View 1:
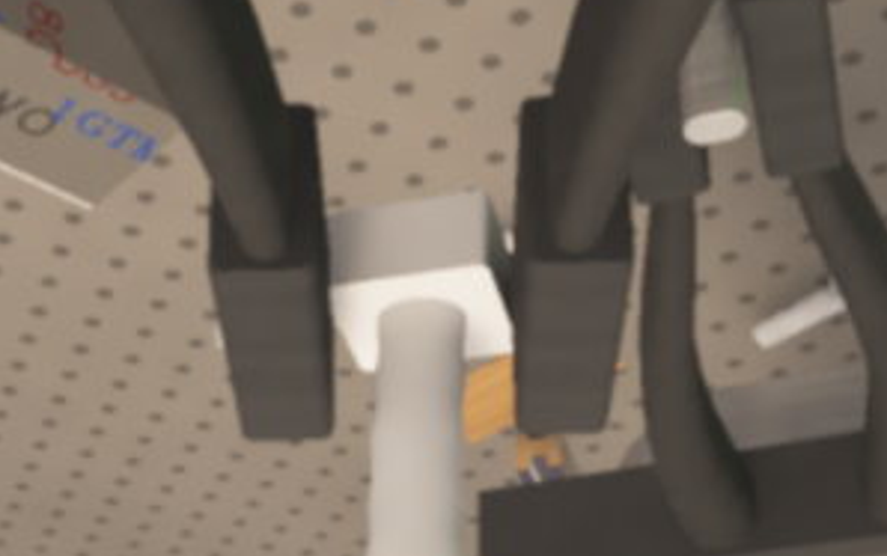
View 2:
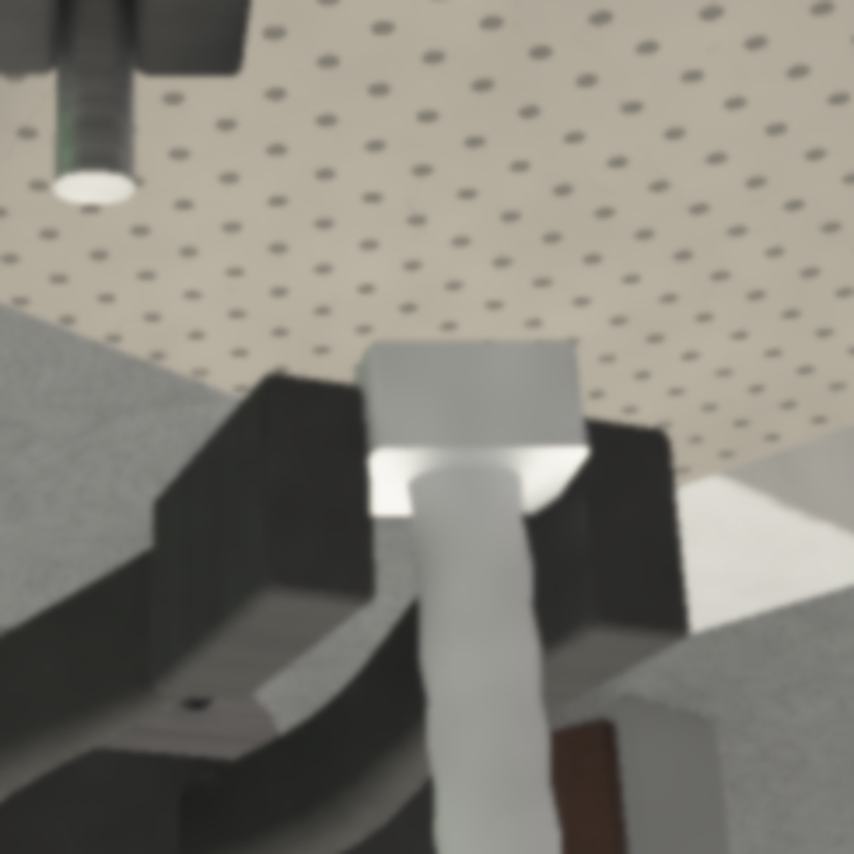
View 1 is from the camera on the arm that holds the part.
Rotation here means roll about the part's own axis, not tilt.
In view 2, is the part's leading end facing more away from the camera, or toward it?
away

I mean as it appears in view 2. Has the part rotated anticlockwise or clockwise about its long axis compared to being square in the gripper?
anticlockwise

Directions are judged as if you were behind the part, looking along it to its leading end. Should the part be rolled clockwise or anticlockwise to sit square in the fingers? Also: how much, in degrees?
14° clockwise

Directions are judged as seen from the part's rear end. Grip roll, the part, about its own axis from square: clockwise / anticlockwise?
anticlockwise
